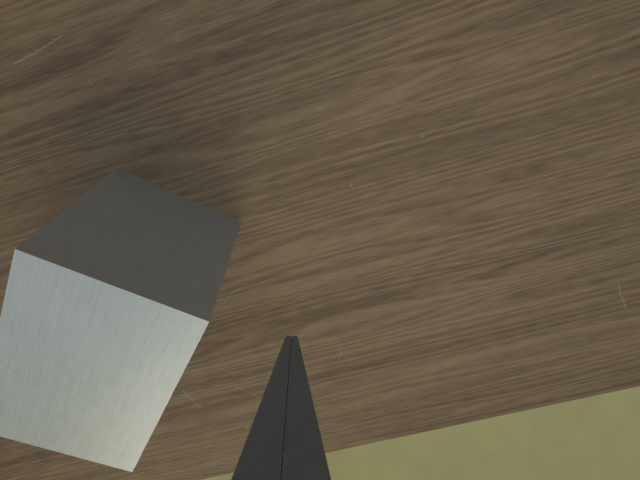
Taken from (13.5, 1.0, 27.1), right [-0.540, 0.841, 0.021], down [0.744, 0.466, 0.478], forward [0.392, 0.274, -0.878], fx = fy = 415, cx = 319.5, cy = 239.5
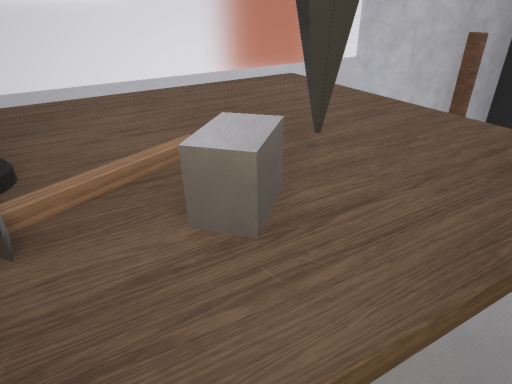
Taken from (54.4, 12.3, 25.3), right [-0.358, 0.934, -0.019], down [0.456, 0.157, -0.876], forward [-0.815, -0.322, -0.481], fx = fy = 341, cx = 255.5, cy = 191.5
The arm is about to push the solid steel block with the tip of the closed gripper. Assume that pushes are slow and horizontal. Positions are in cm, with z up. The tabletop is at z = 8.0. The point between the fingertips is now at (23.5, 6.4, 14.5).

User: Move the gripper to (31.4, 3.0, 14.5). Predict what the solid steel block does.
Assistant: It slides, and turns clockwise by about 15° (seen from above).

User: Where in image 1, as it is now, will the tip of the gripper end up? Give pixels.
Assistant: (135, 424)

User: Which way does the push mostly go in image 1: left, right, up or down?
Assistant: left

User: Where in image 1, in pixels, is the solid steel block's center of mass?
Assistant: (124, 314)

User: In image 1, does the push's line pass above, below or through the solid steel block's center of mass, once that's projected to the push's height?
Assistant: Below it

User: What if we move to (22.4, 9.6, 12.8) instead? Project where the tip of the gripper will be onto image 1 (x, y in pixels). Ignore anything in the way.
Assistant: (367, 326)

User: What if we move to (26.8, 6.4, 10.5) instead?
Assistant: (261, 327)

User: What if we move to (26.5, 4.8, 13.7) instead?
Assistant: (224, 356)

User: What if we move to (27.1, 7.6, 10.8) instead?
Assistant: (278, 344)

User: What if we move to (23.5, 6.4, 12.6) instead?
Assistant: (293, 309)

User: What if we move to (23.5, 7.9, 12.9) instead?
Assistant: (323, 327)

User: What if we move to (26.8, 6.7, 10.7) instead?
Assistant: (266, 332)

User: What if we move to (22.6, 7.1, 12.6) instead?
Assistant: (319, 303)
